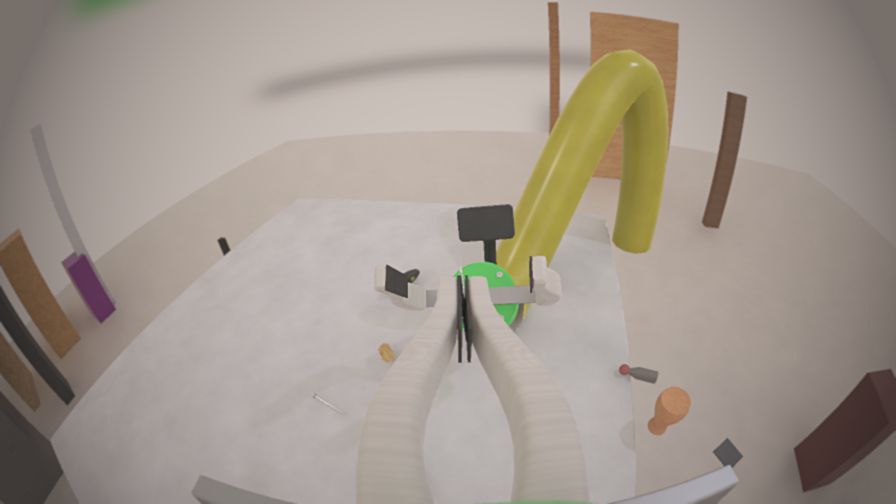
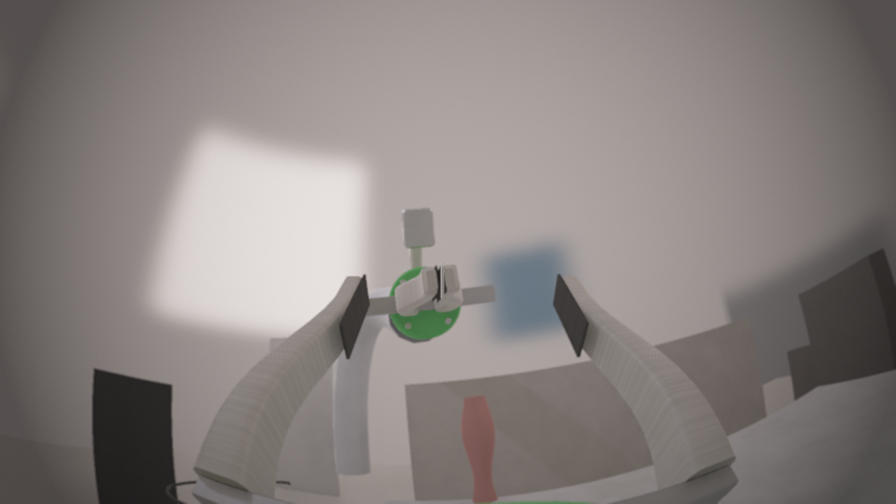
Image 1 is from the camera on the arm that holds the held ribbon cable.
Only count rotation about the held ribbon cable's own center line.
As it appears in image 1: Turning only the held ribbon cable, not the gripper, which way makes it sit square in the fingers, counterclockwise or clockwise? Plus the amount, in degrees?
7° clockwise
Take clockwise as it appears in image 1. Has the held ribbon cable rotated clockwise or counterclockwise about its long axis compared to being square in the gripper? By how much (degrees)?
7° counterclockwise
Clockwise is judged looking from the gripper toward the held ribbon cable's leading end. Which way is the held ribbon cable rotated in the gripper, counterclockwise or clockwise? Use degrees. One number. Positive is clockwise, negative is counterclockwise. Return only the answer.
-7
